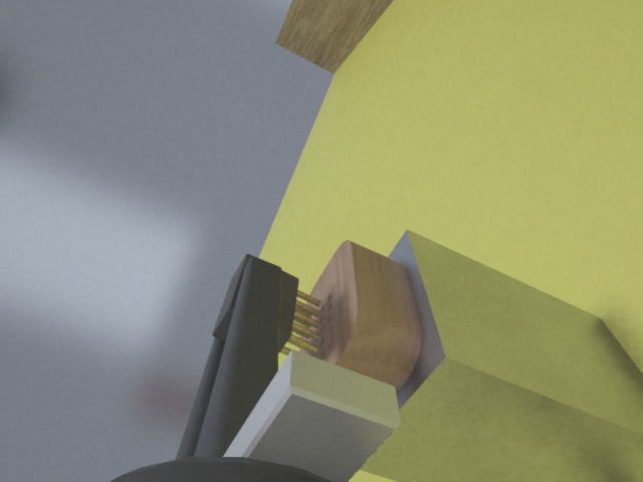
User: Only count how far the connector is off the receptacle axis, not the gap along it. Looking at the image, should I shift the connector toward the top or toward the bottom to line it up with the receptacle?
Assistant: Shift it toward the top of the image.
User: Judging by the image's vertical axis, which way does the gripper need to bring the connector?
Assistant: Up
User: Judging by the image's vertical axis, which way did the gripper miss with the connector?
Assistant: Down
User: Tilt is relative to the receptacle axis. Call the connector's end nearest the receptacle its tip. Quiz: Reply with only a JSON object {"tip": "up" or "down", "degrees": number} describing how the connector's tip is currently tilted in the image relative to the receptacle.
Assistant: {"tip": "down", "degrees": 4}
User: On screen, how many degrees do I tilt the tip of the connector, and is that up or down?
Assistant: 4°, up
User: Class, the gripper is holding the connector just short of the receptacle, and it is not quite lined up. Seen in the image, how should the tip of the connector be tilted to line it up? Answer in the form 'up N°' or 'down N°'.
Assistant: up 4°
